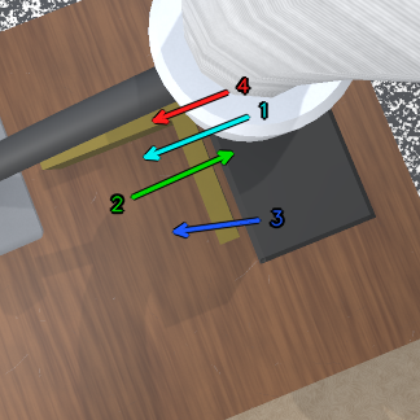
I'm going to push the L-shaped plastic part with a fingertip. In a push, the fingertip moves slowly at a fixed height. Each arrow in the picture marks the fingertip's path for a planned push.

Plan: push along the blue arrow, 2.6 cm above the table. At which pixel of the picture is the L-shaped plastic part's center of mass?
(158, 152)

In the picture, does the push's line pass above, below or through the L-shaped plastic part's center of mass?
Below it

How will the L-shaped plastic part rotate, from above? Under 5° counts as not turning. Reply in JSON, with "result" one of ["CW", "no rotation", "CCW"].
{"result": "CW"}
